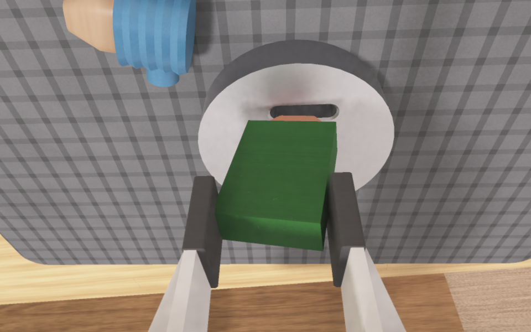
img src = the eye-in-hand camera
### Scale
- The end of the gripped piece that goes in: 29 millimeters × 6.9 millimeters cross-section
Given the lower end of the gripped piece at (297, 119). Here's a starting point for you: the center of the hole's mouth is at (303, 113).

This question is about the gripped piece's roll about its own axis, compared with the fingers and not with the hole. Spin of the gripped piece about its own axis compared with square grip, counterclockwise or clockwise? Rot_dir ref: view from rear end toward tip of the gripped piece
counterclockwise
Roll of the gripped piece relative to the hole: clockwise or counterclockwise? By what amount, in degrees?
counterclockwise, 7°
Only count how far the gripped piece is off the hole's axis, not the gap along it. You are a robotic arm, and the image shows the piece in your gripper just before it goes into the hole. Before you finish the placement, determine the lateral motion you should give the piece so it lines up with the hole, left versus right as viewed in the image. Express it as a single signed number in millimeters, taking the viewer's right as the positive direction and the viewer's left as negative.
+2.8 mm
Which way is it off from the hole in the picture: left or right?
Left
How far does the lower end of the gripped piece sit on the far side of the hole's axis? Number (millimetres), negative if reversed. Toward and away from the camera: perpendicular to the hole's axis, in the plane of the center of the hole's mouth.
-0.7
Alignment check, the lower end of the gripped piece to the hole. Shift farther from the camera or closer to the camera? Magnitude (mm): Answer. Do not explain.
farther, 0.7 mm
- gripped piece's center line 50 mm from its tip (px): (272, 212)
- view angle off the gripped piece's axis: 41°
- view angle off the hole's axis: 38°
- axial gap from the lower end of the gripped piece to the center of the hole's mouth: 4.7 mm
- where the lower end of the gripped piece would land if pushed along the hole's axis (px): (296, 112)
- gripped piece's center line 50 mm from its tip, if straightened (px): (304, 213)
